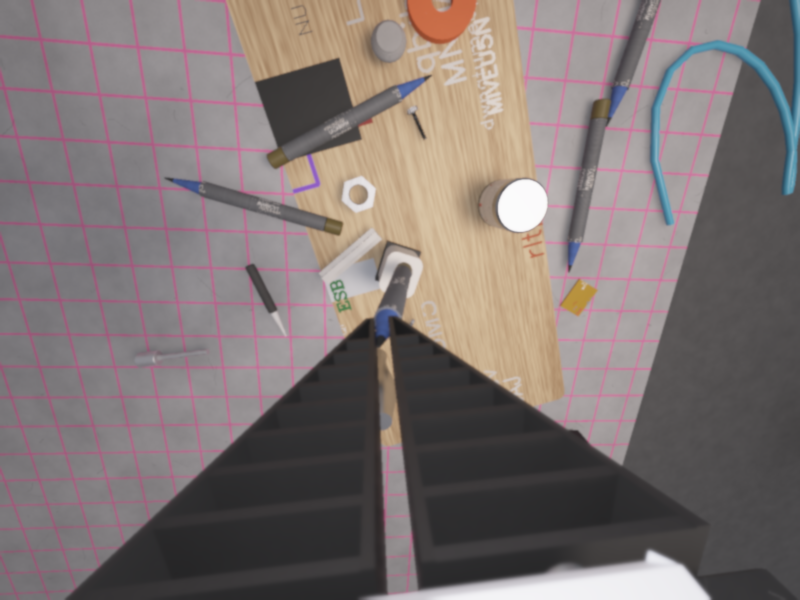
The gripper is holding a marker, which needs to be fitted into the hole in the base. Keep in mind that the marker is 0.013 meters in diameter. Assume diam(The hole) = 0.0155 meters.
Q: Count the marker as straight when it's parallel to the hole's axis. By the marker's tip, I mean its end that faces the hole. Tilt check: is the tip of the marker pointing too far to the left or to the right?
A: right

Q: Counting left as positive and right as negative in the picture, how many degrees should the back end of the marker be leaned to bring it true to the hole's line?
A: -9°

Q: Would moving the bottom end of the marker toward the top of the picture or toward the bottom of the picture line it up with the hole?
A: Down

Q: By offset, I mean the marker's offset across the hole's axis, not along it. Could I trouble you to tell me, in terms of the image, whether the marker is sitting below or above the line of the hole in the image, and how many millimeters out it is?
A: Above, 3.7 mm

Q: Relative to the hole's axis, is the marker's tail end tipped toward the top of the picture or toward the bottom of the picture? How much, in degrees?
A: Up, 1°
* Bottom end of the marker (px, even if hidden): (403,270)
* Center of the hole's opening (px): (403,272)
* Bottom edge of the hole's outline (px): (403,281)
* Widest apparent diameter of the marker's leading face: 14 px
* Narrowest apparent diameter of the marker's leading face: 14 px
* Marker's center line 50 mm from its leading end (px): (398,285)
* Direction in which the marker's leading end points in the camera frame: [0.08, -0.28, 0.96]

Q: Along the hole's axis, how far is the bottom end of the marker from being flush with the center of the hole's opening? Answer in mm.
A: Can't tell exactly from nearly end-on: about 0 to 27 mm. A look from the side would settle it.
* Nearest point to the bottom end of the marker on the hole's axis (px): (404,274)
